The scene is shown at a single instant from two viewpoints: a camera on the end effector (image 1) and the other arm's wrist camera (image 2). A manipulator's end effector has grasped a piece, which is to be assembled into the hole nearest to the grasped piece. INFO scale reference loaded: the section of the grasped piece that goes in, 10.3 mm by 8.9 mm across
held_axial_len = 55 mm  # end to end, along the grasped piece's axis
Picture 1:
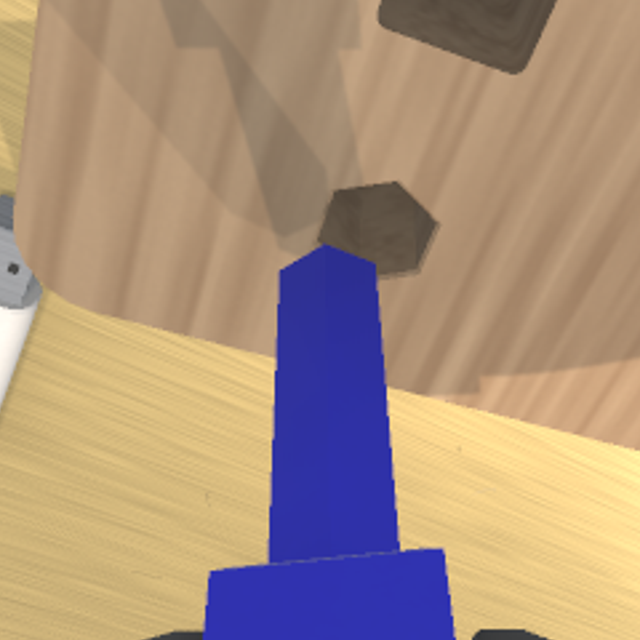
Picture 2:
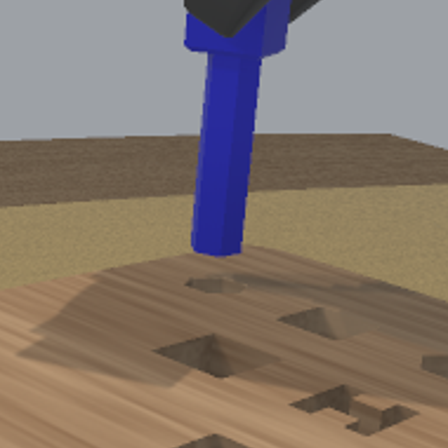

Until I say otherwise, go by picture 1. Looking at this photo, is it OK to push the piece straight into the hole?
No. Tilt the piece's back end 3.3 degrees left, pivoting on its tip. Roll it 22.4 degrees clockwise, as seen from its back end. Move the piece 4.1 mm right and 2.8 mm toward the camera. Then slide it straight in.
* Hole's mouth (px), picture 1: (376,233)
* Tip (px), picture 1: (330,289)
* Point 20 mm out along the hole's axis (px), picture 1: (373,368)
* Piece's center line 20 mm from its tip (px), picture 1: (334,434)
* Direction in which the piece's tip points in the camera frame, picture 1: [-0.12, -0.66, 0.74]
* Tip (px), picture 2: (215,248)
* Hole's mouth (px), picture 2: (216,284)
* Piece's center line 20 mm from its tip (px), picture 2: (225,146)
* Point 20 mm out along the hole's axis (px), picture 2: (226,180)
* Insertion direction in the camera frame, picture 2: [-0.11, 0.93, 0.36]
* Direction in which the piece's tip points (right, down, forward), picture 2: [-0.11, 0.90, 0.42]
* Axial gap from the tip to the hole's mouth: 5.7 mm
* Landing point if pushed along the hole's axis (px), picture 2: (212,277)
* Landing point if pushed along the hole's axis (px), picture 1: (333,254)
